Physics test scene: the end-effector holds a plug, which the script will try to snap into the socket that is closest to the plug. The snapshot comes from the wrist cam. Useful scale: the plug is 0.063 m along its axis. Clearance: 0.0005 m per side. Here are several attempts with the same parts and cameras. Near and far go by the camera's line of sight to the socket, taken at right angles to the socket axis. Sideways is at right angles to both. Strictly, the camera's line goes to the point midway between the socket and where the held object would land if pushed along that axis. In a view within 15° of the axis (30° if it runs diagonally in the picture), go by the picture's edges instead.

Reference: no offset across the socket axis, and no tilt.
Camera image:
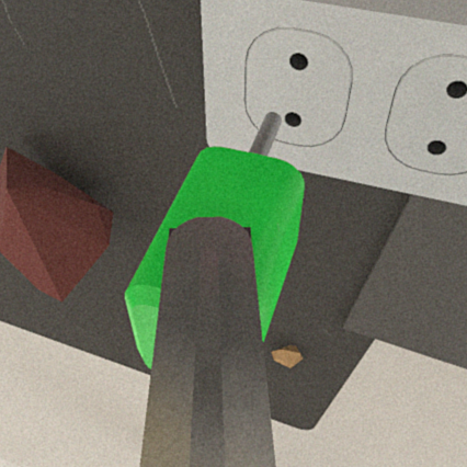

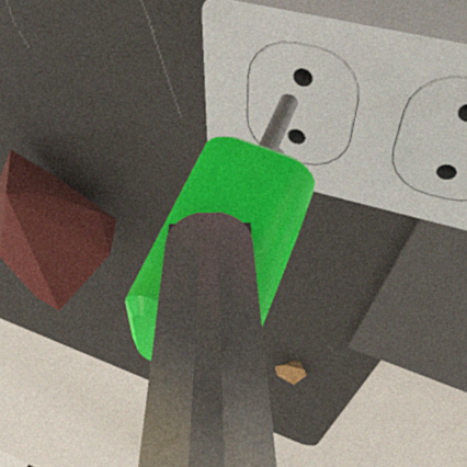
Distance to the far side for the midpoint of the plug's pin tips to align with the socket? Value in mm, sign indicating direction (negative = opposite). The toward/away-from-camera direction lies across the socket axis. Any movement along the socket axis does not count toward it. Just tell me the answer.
+5.7
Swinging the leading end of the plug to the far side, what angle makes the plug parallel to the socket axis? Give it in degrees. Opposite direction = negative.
+8
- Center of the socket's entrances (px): (299, 108)
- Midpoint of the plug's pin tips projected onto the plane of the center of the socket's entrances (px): (302, 89)

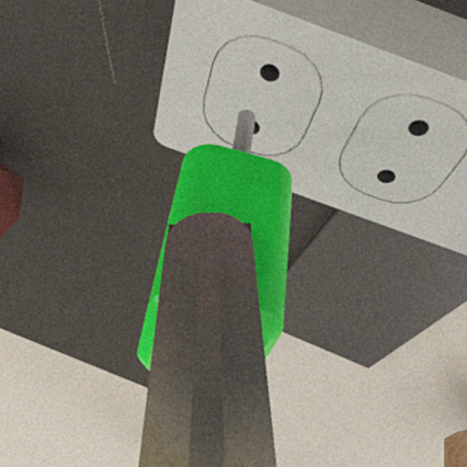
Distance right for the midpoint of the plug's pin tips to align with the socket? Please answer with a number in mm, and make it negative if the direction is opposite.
+1.8
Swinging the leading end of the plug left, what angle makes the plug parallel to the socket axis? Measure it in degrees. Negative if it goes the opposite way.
-7
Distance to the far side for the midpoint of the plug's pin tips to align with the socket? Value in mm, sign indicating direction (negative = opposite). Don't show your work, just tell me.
-2.5
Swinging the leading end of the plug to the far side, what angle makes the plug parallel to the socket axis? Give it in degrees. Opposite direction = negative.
-3
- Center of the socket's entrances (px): (259, 101)
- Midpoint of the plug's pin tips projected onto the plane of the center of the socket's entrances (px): (251, 106)

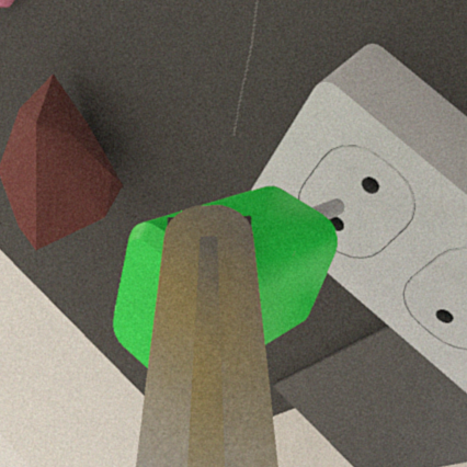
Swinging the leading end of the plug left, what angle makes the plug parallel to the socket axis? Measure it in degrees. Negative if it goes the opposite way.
+14
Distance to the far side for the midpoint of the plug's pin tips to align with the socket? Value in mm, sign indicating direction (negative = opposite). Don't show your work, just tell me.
-0.1
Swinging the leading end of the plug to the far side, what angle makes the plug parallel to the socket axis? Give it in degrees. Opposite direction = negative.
-13
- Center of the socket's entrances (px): (352, 205)
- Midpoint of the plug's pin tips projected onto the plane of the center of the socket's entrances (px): (352, 205)

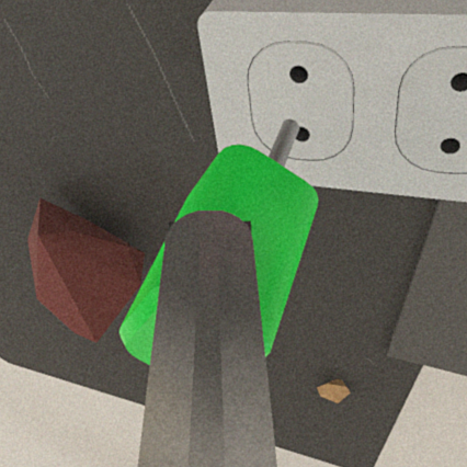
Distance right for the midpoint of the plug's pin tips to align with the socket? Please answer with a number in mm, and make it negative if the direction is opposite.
+2.2
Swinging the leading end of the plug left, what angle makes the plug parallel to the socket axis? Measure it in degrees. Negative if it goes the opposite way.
-1
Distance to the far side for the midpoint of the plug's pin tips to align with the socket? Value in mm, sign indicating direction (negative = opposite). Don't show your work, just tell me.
+0.8
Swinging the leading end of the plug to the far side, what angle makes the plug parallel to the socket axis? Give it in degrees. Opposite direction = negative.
+3
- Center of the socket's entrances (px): (300, 105)
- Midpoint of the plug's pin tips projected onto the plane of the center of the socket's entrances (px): (294, 100)

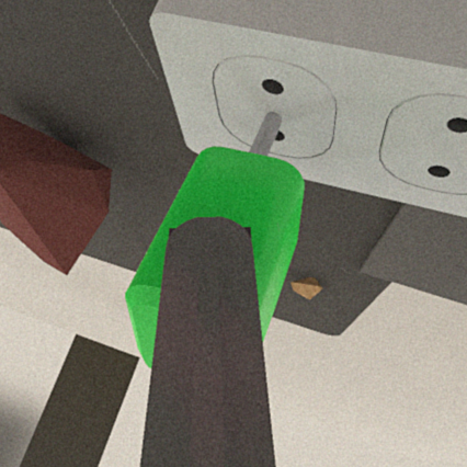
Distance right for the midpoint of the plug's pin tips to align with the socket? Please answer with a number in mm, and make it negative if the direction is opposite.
-2.5
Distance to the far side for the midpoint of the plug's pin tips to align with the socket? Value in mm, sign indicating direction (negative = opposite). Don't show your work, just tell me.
-10.1
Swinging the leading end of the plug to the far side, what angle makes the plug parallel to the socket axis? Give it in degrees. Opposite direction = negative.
-18
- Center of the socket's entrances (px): (274, 112)
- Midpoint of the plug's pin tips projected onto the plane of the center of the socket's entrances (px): (275, 137)

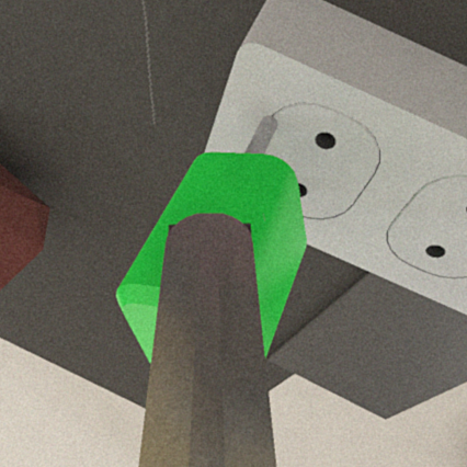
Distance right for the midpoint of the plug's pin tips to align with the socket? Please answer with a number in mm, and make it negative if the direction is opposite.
+9.7
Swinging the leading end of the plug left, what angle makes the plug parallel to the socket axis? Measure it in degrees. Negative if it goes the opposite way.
+2
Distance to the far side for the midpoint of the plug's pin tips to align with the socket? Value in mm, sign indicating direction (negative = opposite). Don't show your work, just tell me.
+0.4
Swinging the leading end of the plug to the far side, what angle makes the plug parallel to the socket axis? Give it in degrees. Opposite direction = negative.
-1
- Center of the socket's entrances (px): (311, 166)
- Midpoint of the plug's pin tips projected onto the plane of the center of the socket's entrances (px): (276, 152)
